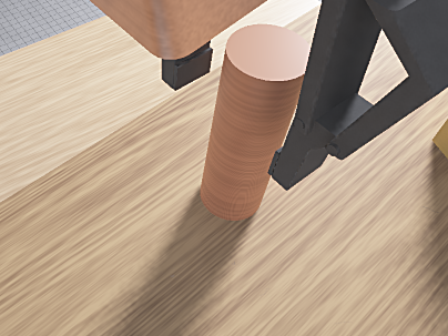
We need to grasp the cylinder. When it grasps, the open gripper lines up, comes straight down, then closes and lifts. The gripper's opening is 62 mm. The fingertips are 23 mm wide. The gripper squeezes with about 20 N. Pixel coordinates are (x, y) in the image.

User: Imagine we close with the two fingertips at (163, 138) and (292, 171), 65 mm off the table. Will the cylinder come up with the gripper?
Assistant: No.
